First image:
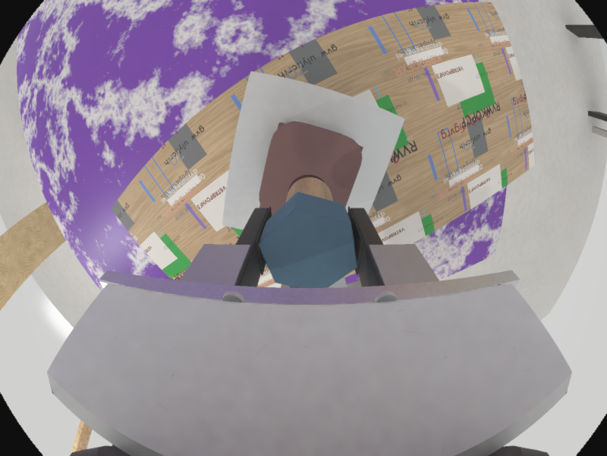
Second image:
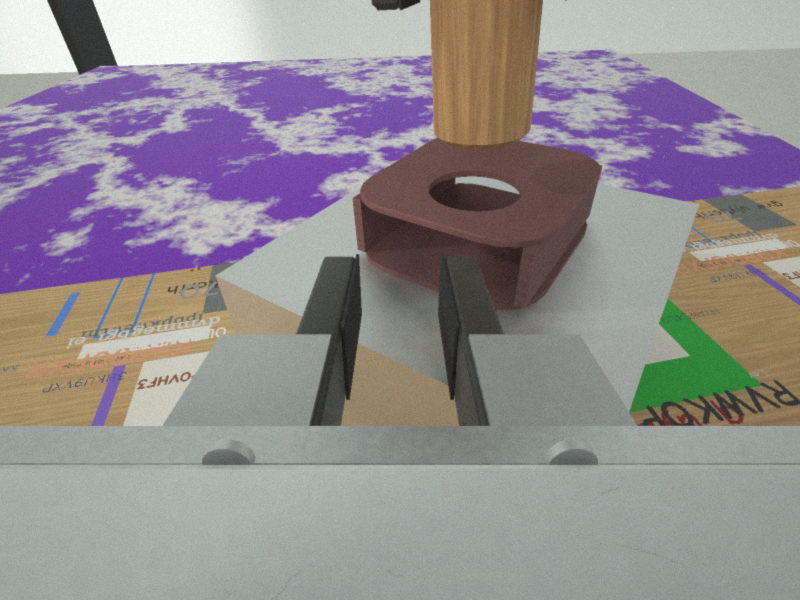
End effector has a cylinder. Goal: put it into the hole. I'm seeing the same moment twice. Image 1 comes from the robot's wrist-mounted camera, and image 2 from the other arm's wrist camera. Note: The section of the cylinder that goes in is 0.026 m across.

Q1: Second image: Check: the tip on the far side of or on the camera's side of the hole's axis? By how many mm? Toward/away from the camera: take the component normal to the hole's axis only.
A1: 3 mm to the far side
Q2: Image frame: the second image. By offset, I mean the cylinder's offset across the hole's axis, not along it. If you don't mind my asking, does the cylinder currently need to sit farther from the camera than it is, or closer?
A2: closer
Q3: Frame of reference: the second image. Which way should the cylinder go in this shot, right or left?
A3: It should go left.
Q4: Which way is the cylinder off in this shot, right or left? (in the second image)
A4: It's off to the right.
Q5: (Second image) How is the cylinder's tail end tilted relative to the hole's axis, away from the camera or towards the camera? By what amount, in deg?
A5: 1° away
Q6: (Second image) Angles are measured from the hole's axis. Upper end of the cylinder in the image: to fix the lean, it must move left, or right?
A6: right
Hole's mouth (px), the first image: [308, 193]
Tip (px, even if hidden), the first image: [309, 197]
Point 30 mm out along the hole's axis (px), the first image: [310, 212]
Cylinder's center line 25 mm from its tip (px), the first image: [309, 214]
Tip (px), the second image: [481, 135]
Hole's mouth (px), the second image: [474, 189]
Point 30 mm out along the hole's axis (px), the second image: [483, 77]
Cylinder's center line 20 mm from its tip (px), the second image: [483, 54]
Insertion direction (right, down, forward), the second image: [0.03, 0.78, 0.63]
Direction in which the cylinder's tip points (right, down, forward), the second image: [0.08, 0.79, 0.61]
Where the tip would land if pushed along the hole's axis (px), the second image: [477, 184]
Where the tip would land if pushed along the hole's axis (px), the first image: [308, 189]
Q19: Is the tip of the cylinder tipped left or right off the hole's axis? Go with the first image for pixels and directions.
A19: Right
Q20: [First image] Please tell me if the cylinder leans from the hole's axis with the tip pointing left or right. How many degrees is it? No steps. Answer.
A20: 3° right
